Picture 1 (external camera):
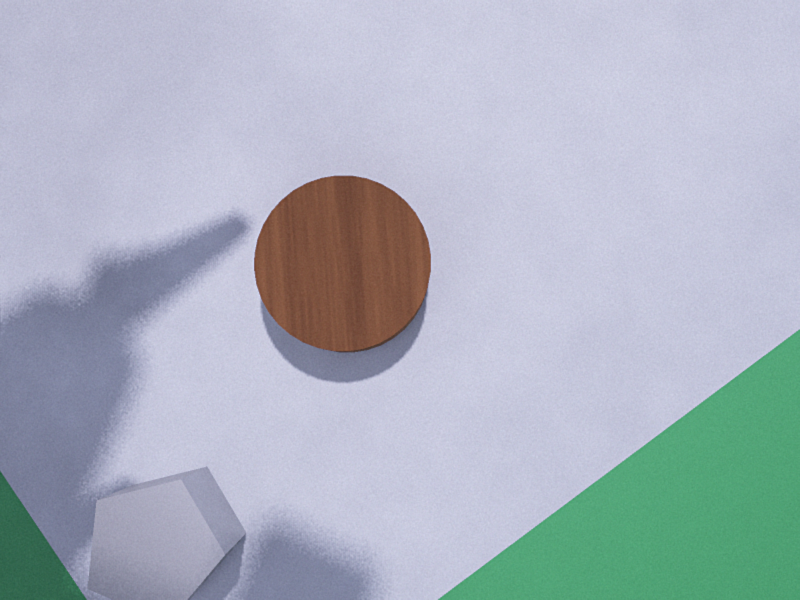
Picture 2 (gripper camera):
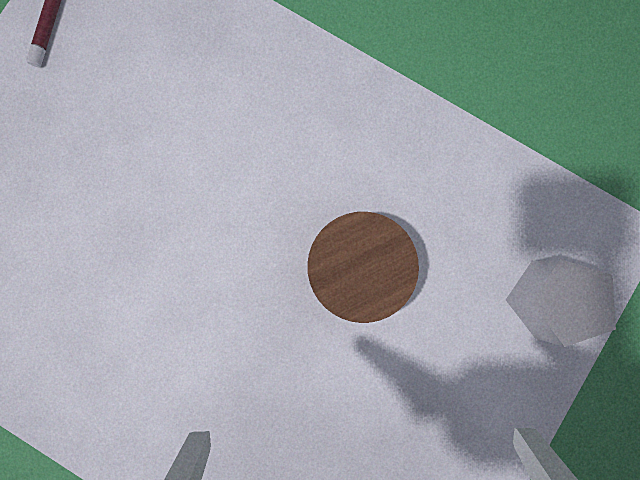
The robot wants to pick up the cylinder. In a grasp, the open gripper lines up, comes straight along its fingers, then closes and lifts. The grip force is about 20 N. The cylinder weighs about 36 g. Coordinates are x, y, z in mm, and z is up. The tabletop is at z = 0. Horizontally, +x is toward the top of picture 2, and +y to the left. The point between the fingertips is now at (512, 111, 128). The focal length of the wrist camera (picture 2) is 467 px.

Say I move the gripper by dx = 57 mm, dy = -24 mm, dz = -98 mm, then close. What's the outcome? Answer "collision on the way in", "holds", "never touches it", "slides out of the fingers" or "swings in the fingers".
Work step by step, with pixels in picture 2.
Open fingertips: (306, 255) and (478, 252)
Their height above the table: 30 mm
Way in: clear.
Between the pads: nothing. They close 6 mm short of it.
Answer: never touches it
